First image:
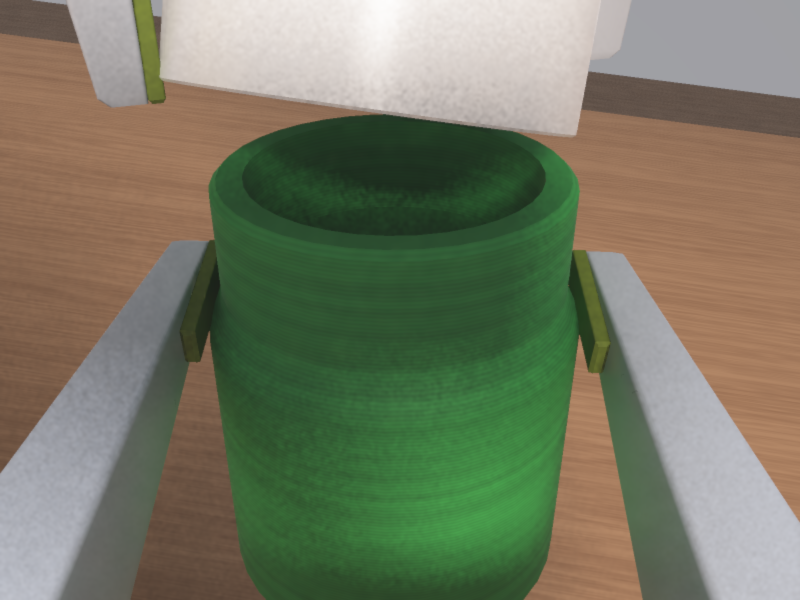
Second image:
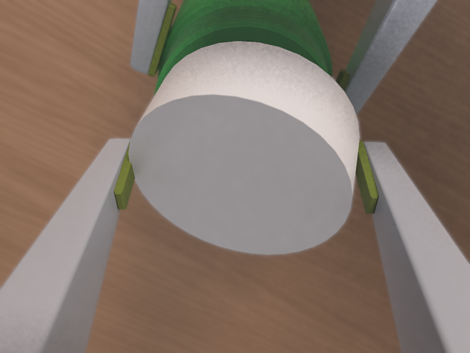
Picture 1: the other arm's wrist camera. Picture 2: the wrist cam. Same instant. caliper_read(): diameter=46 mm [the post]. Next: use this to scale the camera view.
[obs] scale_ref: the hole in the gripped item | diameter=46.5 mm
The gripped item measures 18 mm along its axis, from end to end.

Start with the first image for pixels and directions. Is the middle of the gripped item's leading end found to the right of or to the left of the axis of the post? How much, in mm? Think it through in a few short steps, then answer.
Leading end at [370, 108], post at [394, 169]
Gap along the axis ≈ 7.9 mm
Pushed straight on, it lands at [371, 170]
Its miss has a component of 22.7 px to the left
Scale that way ≈ 7.98 px/mm
Offset = 22.7 / 7.98 = 2.8 mm
Answer: Left, 2.8 mm
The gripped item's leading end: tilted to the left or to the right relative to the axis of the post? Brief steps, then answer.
Leading end at [370, 108]
10 mm back along its center line: [381, 21]
If it were straight, that would be at [368, 22]
The difference has a component of 12.1 px to the right
At about 8.67 px/mm, that's 12.1 / 8.67 = 1.4 mm
Its rear end leans asin(1.4 / 10) = 8° that way, so its leading end points to the left
Answer: Left
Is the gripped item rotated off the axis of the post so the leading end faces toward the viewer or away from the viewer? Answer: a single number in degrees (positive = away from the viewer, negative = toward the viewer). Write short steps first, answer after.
If it were straight, the gripped item would be seen about 73° from end-on
It's seen about 89° from end-on
Its rear end leans 89 - 73 = 16° away from the viewer, so its leading end points toward the viewer
Answer: -16
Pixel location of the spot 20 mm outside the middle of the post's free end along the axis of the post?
[393, 1]
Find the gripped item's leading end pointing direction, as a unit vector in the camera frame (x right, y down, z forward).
[-0.13, 0.96, 0.24]
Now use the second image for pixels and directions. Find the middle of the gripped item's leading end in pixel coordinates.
[254, 131]
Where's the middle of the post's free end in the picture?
[243, 114]
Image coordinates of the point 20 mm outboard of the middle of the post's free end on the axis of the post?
[242, 155]
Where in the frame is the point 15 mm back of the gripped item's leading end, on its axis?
[239, 176]
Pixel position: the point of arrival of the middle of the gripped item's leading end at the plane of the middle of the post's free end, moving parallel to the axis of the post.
[254, 116]
